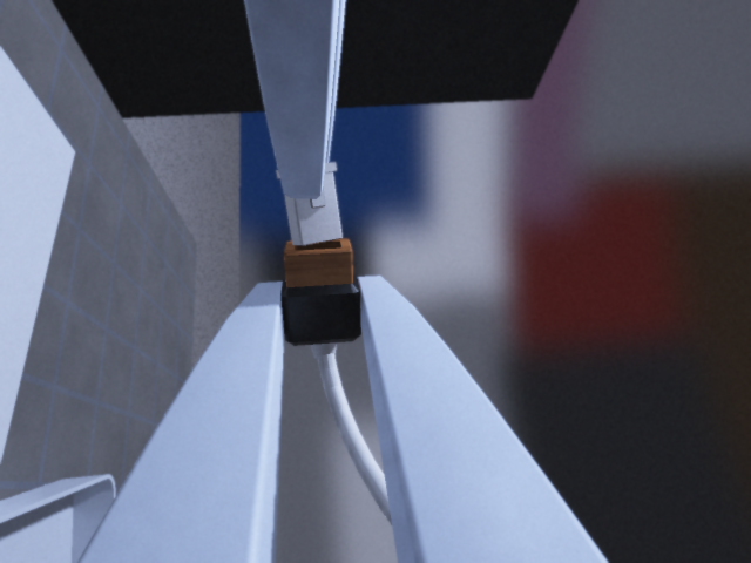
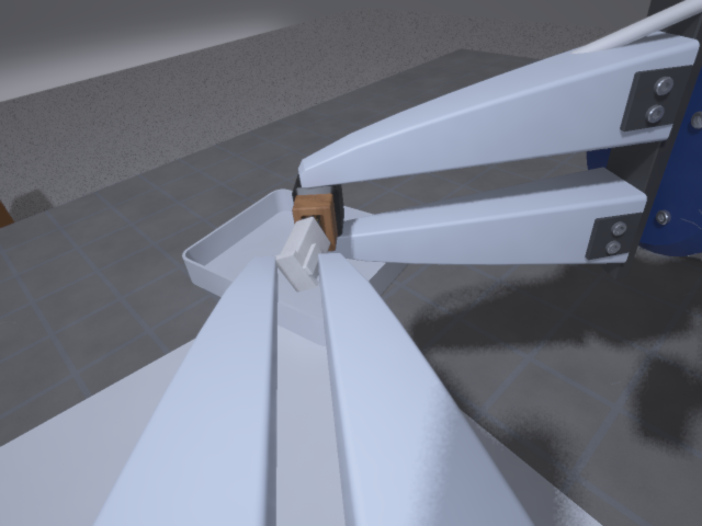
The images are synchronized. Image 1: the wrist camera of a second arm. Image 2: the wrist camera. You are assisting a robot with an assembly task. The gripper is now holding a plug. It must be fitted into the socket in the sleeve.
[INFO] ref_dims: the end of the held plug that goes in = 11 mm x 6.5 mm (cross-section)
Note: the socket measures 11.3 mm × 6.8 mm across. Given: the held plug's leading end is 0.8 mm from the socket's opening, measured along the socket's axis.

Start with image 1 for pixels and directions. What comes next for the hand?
Tilt the plug's back end 5.4° to the right and 10.5° toward the viewer, pivoting on its tip. Roll it 22.7° clockwise, as seen from its back end. Then guide it straight in.

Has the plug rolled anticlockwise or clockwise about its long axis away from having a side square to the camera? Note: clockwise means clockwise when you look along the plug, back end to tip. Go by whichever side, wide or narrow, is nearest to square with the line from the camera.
Anticlockwise

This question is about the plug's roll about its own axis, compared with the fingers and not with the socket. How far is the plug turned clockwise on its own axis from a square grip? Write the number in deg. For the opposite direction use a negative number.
-31.1
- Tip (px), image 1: (317, 242)
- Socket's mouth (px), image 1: (317, 245)
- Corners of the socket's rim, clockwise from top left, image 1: (294, 243), (340, 240), (341, 248), (294, 250)
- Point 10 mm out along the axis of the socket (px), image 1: (315, 204)
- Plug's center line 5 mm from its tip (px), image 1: (314, 221)
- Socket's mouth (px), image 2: (314, 231)
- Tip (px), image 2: (313, 232)
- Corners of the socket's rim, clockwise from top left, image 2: (300, 215), (323, 214), (327, 245), (305, 246)
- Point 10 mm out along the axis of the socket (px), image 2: (310, 250)
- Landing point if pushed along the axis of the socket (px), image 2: (313, 231)
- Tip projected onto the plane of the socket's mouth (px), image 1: (317, 245)
